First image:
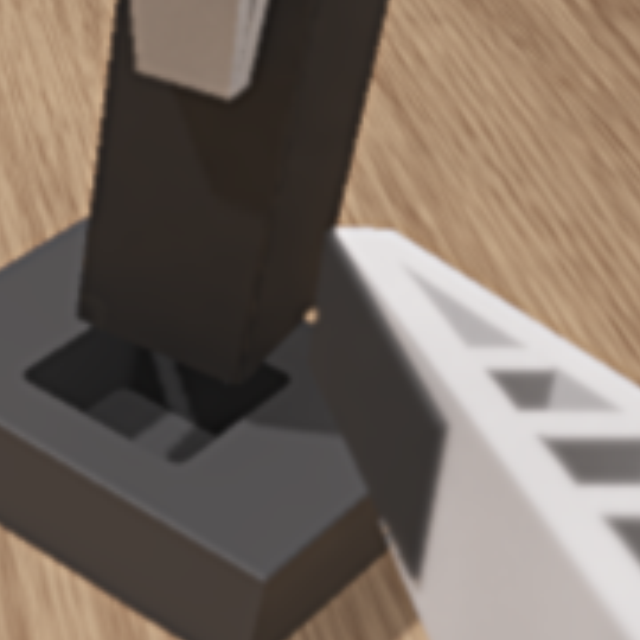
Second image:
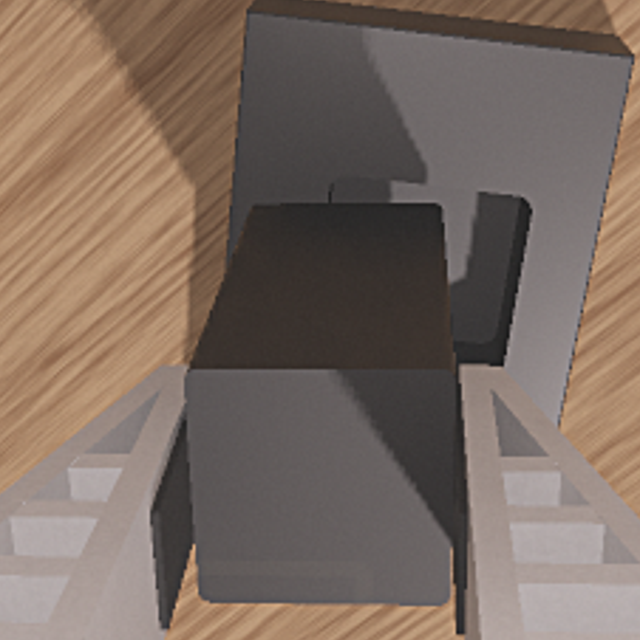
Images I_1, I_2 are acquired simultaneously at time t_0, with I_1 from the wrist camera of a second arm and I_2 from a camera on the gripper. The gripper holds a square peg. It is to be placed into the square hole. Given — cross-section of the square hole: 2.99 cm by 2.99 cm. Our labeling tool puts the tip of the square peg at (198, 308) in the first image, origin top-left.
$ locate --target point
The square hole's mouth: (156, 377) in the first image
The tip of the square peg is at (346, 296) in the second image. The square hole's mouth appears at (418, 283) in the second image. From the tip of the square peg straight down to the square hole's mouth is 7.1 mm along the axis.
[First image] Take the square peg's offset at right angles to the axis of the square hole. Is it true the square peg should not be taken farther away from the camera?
Yes
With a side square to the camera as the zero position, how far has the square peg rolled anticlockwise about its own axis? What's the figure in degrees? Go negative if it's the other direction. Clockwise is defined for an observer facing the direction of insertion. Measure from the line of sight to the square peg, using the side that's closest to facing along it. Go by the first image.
-22
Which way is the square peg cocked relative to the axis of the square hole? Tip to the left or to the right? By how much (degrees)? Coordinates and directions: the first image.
0°
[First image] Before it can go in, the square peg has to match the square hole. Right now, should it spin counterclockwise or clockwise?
clockwise
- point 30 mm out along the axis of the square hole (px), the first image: (184, 209)
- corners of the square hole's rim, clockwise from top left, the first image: (15, 375), (136, 296), (297, 378), (178, 468)
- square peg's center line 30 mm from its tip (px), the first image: (228, 136)
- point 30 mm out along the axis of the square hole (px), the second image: (418, 352)
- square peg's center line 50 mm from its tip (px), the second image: (328, 432)
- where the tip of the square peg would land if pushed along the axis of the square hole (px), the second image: (348, 281)
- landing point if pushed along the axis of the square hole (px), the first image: (191, 345)
